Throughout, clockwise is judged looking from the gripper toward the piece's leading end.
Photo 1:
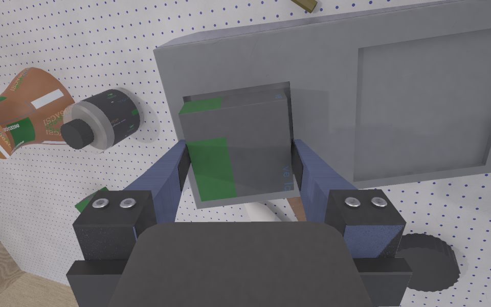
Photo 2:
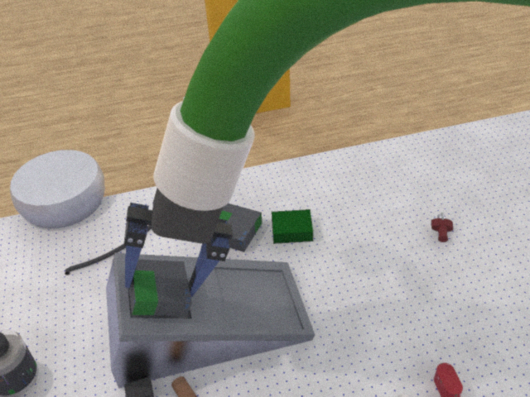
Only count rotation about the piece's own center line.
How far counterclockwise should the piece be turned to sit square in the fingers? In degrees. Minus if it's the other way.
-8
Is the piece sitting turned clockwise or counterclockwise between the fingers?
Counterclockwise
